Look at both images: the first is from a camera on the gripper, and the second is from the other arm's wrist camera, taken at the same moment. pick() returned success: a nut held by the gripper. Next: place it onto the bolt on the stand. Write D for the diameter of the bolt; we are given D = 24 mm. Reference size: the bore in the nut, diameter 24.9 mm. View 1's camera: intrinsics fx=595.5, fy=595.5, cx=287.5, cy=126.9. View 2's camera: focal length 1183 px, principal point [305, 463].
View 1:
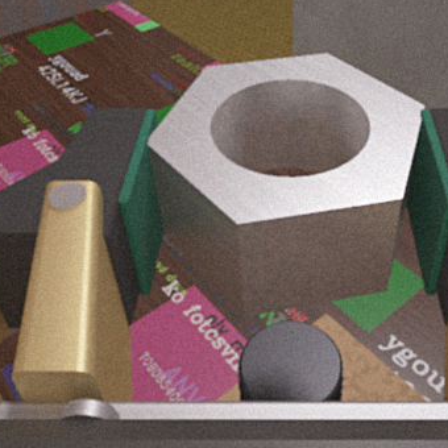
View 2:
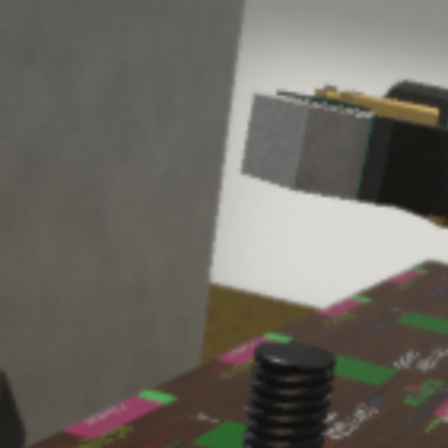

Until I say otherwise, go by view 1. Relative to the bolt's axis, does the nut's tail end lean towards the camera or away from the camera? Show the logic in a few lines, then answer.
If it were straight, the nut would be seen about 47° from end-on
It's seen about 44° from end-on
Its tail end leans 47 - 44 = 3° towards the camera, so its bottom points away from the camera
Answer: Towards
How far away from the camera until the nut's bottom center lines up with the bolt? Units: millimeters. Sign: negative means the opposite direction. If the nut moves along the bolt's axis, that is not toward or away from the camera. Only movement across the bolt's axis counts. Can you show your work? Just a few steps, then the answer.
View 1: bottom at [290, 214], bolt at [290, 362]
View 2: bottom at [322, 188], bolt at [296, 352]
Let g be the gap along the axis, d the offset away from view 1's camera, and s the offset to the right in view 1
s ≈ 0.0 mm
In view 1 it looks 24.3 mm out along the axis: 0.55 g + 0.84 d = 24.3
In view 2 it looks 43.4 mm out along the axis: 0.97 g - 0.13 d + 0.23 s = 43.4
Solving: g = 44.7 mm, d = -0.3 mm
Answer: 0.3
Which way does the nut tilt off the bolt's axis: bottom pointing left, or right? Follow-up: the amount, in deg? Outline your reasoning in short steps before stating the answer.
Bottom at [290, 214]
20 mm back along its center line: [290, 125]
If it were straight, that would be at [289, 121]
The difference has a component of 0.7 px right
At about 6.38 px/mm, that's 0.7 / 6.38 = 0.1 mm
Its tail end leans asin(0.1 / 20) = 0° that way
Answer: 0°
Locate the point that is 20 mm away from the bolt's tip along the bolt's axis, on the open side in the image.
[290, 304]
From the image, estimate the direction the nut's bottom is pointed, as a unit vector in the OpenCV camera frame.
[0.00, 0.79, 0.61]
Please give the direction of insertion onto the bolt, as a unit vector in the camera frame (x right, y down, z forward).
[0.01, 0.82, 0.58]
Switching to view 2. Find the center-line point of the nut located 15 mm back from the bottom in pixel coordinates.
[333, 130]
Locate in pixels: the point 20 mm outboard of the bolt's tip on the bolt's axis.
[307, 281]
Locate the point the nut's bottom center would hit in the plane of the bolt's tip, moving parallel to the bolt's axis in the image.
[297, 352]
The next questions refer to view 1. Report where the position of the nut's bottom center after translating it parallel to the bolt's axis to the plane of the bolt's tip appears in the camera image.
[290, 364]
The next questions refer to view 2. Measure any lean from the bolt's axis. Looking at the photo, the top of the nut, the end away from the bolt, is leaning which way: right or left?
right
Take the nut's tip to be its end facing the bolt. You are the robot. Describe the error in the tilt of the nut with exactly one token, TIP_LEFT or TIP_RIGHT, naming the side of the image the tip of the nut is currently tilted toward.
TIP_LEFT
